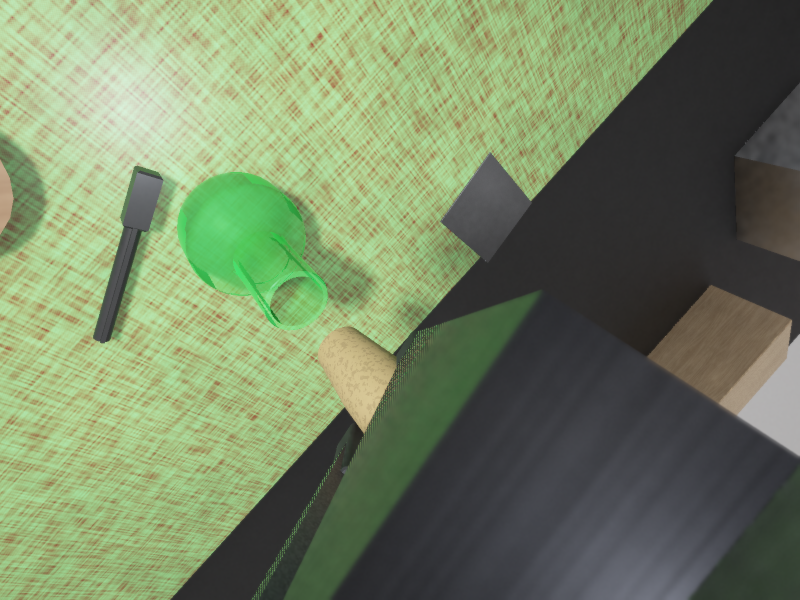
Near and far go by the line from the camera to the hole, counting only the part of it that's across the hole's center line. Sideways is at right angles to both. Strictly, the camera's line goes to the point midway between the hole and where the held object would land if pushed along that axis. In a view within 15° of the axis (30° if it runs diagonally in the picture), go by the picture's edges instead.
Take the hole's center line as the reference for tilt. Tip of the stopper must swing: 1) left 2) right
2

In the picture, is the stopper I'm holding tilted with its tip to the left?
Yes

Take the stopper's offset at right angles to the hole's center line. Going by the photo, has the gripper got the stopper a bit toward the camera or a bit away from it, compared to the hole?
A bit toward the camera, 3.7 mm.

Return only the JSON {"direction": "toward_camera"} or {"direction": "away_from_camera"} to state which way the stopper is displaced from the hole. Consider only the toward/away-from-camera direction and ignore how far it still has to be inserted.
{"direction": "toward_camera"}

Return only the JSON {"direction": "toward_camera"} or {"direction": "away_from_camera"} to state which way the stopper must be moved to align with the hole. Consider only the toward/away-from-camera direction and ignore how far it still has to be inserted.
{"direction": "away_from_camera"}
